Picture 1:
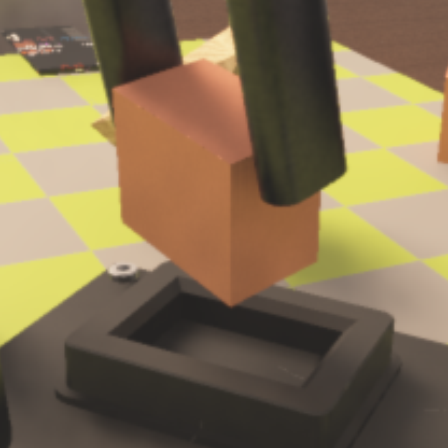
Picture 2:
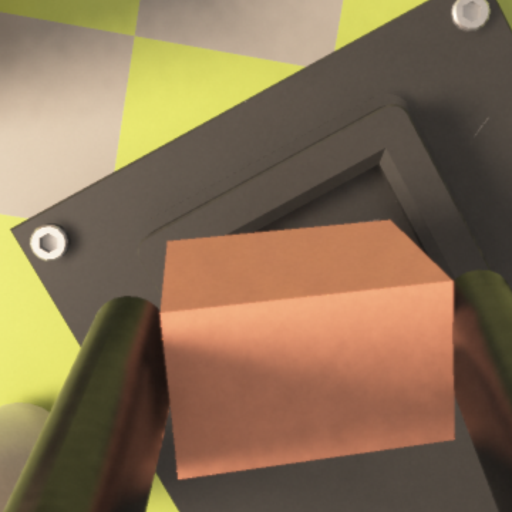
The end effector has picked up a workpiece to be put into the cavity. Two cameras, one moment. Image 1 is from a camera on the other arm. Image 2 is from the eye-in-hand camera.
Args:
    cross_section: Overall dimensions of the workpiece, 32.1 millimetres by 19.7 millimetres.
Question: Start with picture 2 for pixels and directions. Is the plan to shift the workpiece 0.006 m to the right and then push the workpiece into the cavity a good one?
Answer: Not yet. Tilt the workpiece's rear end 7.4° to the left and 7.4° toward the top of the picture, pivoting on its leading end. Twist it 24.7° anticlockwise, as seen from its rear end. Then make that move, and guide it straight in.

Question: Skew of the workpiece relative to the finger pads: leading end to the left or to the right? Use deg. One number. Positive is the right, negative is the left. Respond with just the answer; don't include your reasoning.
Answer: -6.9
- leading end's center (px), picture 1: (217, 241)
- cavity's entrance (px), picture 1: (235, 327)
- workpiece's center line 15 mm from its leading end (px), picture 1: (216, 170)
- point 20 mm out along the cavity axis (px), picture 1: (239, 227)
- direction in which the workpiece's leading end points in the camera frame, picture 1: [-0.04, 0.85, 0.52]
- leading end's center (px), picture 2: (285, 295)
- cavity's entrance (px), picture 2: (320, 271)
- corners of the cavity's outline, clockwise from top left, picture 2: (197, 264), (380, 164), (442, 279), (262, 377)
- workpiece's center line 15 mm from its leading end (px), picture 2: (300, 335)
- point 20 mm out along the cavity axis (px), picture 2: (326, 298)
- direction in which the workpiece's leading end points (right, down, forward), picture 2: [-0.17, -0.22, 0.96]
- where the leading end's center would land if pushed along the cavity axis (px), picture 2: (286, 275)
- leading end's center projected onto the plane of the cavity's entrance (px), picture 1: (215, 315)
